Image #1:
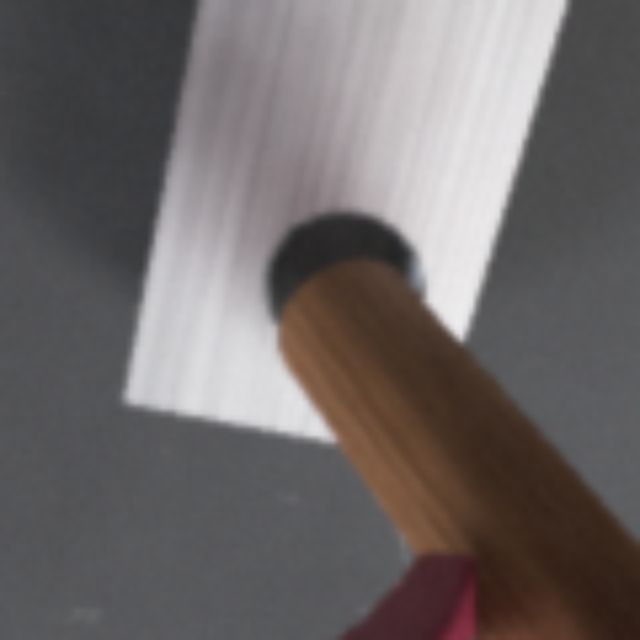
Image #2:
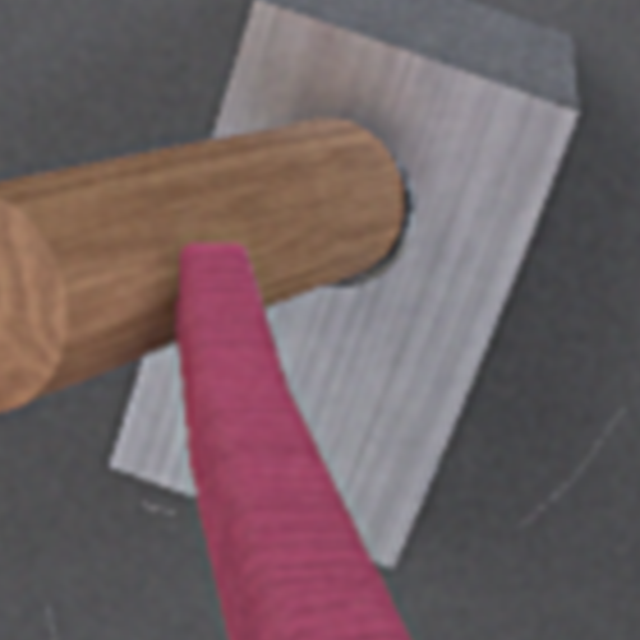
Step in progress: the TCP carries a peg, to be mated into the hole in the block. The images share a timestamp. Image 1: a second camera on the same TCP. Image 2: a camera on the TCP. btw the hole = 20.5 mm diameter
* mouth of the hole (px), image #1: x=346, y=288
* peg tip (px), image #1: x=348, y=326
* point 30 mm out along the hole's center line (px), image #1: x=363, y=379
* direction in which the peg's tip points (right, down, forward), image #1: [-0.52, -0.58, 0.63]
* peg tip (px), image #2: x=330, y=197
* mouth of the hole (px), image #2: x=333, y=209
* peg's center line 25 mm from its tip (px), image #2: x=239, y=224
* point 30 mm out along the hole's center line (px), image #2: x=303, y=300
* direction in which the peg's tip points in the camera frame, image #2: [0.57, -0.17, 0.81]
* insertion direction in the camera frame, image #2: [0.27, -0.39, 0.88]
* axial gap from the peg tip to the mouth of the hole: 5.2 mm
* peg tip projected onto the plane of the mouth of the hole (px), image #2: x=335, y=184
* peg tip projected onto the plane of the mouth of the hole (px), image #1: x=346, y=312
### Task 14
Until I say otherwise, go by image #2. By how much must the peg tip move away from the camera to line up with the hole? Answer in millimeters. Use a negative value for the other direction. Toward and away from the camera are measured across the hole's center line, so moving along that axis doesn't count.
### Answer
3.5
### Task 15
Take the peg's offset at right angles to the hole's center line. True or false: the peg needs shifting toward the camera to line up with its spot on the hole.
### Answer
False
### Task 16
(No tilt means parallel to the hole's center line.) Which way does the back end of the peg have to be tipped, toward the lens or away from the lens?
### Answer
Away from the lens
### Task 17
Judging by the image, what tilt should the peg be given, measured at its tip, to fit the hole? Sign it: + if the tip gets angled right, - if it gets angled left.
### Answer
-21°
